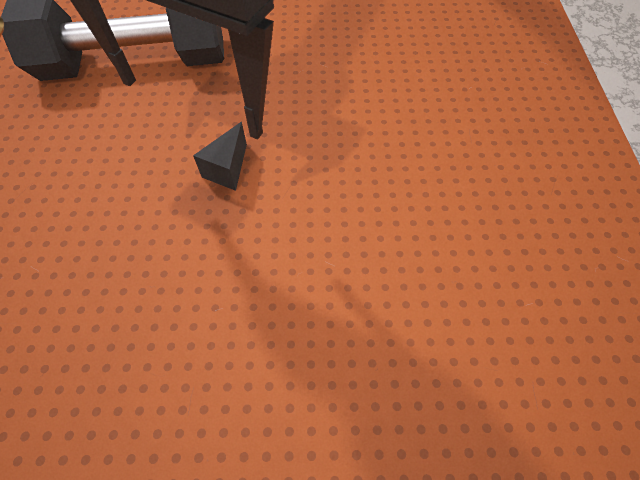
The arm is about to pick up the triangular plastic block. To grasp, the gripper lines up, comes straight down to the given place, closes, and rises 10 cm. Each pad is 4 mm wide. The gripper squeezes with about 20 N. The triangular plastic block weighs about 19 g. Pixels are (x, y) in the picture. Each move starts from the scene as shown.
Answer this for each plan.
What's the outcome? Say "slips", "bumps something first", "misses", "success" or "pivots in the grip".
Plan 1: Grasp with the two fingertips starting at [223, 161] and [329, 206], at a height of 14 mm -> bumps something first
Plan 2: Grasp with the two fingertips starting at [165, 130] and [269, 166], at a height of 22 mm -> success
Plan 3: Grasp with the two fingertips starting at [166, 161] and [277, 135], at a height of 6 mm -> success
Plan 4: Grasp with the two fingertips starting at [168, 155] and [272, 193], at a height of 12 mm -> success
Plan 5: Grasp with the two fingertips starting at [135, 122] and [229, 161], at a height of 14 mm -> bumps something first
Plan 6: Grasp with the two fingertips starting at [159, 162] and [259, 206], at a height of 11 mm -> misses
